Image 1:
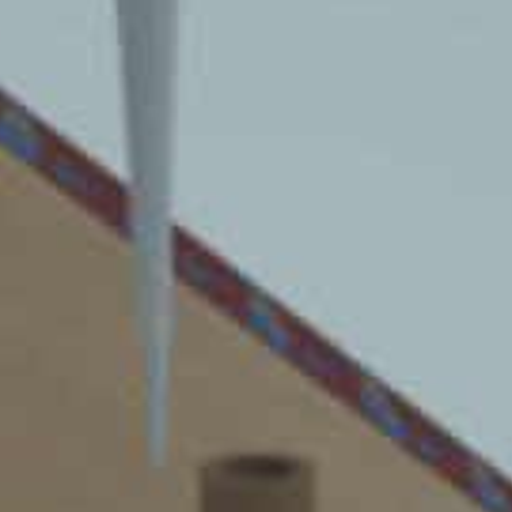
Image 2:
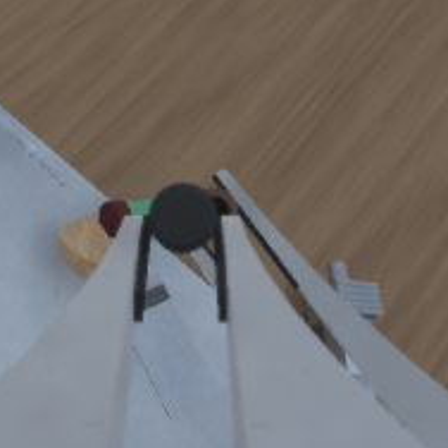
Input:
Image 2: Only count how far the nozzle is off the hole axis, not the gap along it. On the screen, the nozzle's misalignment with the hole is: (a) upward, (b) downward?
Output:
(b) downward
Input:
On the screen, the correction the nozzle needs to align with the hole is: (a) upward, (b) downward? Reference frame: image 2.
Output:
(a) upward
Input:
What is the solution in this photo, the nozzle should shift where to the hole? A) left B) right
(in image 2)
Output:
B
